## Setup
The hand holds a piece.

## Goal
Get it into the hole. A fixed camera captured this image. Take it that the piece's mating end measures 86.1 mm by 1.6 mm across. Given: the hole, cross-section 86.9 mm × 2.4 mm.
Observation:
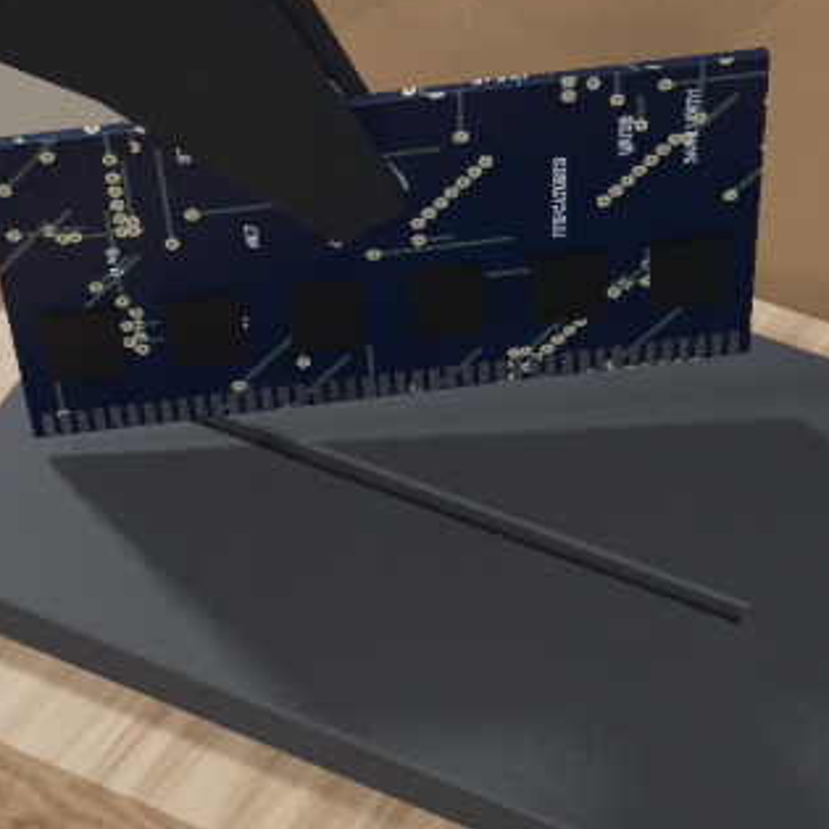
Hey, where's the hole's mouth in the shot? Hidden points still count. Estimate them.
(394, 485)

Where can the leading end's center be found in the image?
(392, 391)

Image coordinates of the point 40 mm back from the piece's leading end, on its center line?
(373, 135)

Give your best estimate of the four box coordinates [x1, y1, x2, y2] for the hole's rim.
[82, 365, 734, 617]

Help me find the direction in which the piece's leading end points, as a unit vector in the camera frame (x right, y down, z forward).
[0.07, 0.70, 0.71]

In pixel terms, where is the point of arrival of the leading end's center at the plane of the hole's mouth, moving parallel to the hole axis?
(392, 417)

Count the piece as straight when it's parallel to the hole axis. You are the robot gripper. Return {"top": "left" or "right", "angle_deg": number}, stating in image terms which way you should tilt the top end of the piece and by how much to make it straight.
{"top": "right", "angle_deg": 3}

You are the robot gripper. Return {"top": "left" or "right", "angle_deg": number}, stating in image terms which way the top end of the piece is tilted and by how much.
{"top": "left", "angle_deg": 3}

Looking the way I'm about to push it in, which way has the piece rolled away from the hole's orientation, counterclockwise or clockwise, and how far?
Counterclockwise, 32°.

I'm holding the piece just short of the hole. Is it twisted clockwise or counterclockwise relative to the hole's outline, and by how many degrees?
Counterclockwise, 32 degrees.

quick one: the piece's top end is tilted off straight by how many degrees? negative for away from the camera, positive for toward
-2°

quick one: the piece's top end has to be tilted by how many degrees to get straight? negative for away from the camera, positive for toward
+2°

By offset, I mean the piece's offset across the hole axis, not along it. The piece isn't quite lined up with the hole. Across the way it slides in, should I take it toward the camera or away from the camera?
toward

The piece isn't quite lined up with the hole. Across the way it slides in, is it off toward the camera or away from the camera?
away
